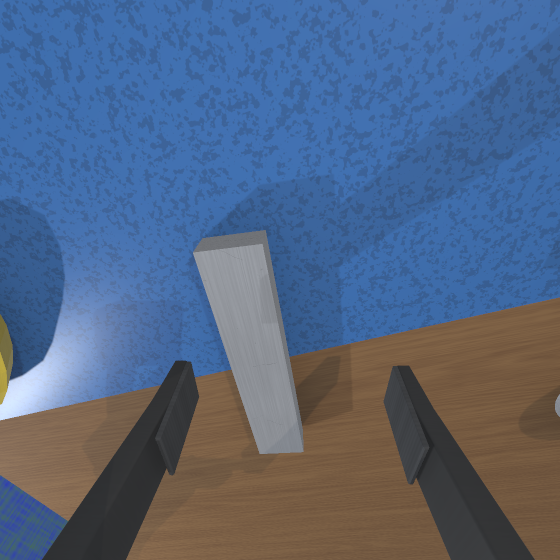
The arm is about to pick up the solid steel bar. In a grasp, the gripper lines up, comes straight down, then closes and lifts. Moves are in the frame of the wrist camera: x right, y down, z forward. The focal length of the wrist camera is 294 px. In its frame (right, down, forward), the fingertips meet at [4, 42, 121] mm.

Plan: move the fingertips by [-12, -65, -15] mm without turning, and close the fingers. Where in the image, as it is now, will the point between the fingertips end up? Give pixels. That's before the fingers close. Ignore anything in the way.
[257, 215]

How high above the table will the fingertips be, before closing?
12 mm

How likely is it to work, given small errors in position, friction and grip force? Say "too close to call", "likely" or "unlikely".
unlikely
